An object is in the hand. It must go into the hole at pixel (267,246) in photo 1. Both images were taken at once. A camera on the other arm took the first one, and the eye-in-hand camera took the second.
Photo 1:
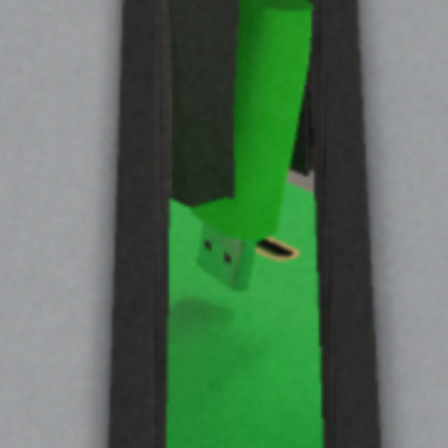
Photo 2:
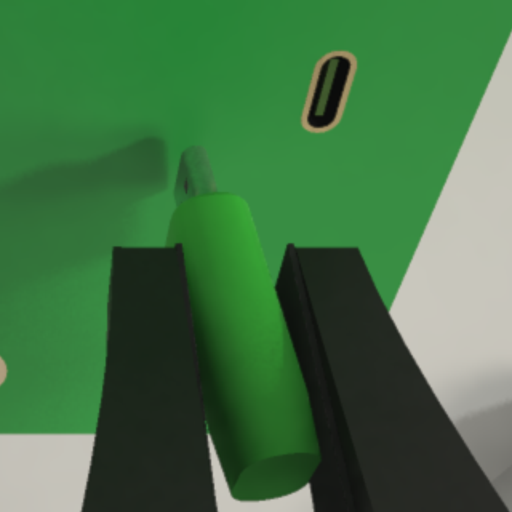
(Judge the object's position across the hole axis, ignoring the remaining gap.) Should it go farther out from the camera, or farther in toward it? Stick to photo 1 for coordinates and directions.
Farther out from the camera, 14.0 mm.
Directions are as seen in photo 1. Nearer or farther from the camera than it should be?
nearer
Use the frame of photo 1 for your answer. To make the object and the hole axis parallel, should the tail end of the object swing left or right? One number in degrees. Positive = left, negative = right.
+11
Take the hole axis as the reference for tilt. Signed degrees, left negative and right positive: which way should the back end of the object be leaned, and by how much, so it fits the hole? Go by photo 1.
-11°
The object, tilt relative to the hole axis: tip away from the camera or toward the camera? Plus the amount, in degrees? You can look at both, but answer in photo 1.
1 degree away
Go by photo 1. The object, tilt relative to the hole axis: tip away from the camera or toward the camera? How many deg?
1 degree away
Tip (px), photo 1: [222, 276]
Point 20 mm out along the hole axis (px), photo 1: [264, 87]
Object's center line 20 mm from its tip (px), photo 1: [250, 111]
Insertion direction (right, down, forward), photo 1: [0.02, 0.93, 0.36]
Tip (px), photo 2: [188, 171]
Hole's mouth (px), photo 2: [328, 93]
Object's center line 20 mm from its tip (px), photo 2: [236, 341]
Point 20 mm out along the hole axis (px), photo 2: [374, 244]
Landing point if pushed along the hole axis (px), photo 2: [186, 155]
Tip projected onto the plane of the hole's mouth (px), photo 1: [222, 296]
